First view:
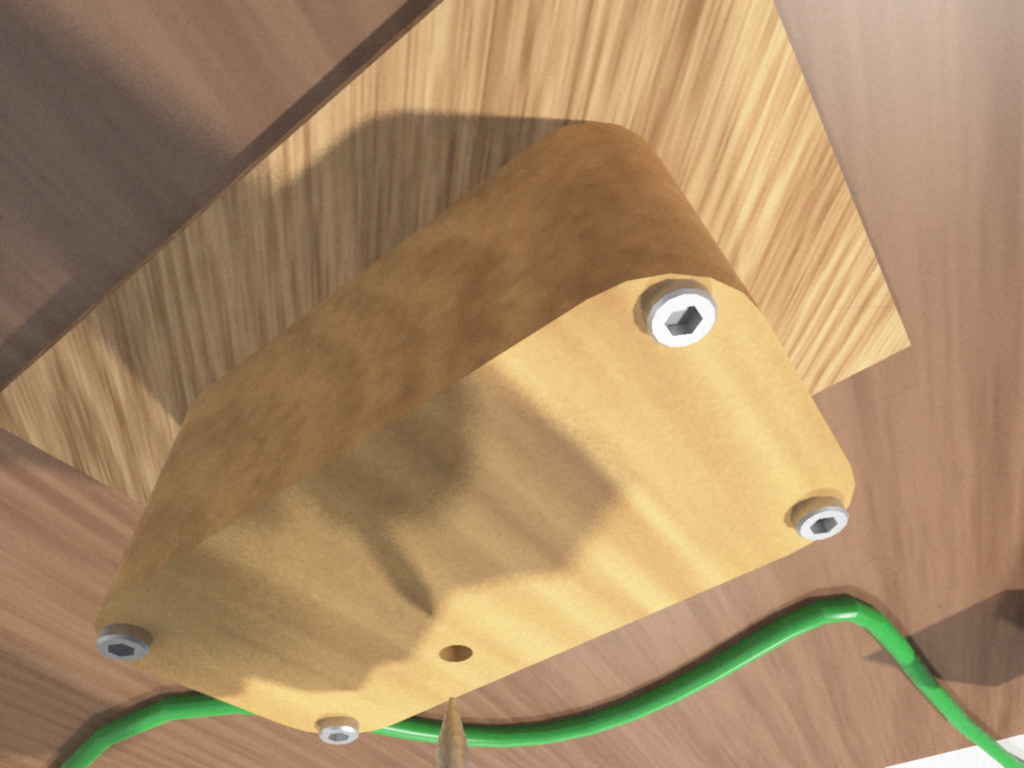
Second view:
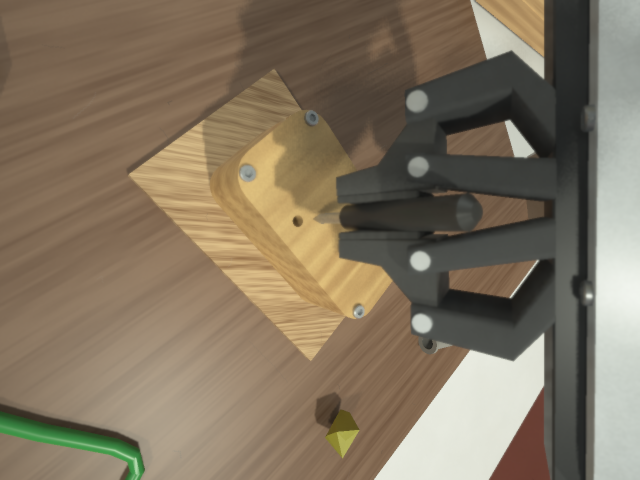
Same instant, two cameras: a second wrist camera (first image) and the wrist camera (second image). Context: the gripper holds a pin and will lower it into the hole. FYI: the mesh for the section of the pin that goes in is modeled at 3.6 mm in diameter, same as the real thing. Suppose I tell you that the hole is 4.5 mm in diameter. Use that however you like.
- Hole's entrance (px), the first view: (455, 653)
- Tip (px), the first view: (451, 697)
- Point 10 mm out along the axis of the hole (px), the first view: (456, 733)
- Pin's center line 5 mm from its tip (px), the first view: (452, 741)
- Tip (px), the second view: (313, 218)
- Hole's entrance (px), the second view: (297, 221)
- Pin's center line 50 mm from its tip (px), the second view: (422, 214)
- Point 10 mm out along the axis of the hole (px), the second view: (311, 220)
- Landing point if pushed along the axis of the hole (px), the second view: (303, 219)
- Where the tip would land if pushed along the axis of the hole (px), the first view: (451, 643)
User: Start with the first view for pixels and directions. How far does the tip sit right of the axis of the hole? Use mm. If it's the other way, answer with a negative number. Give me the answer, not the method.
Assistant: -0.6
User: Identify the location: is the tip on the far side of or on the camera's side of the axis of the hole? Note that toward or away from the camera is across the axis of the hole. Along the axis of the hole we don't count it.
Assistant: Camera's side
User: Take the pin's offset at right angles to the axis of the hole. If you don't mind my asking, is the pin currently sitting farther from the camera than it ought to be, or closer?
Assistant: closer
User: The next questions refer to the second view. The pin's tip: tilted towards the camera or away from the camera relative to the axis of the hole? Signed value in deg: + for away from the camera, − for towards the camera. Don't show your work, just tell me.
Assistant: 0
